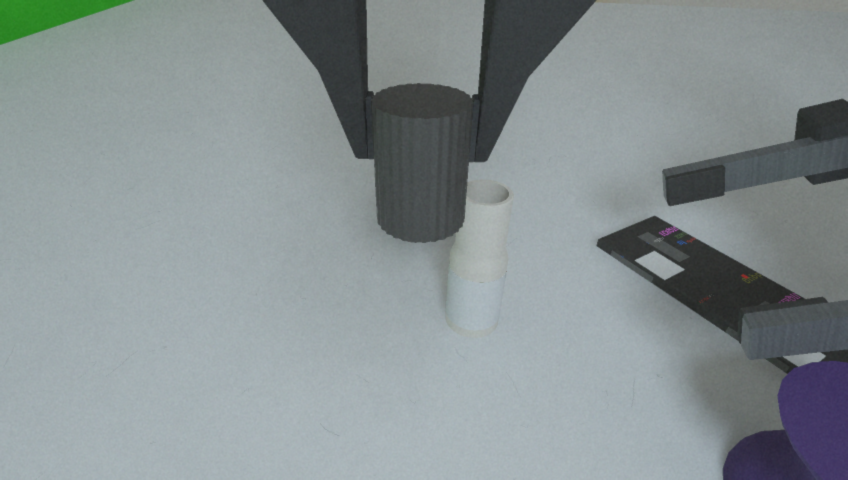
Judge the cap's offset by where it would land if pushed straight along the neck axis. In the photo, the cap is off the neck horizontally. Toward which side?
The left side
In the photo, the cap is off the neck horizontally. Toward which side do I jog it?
The right side
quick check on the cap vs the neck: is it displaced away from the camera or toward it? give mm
toward the camera, 28 mm
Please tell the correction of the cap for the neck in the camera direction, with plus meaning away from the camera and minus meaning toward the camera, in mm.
+28 mm
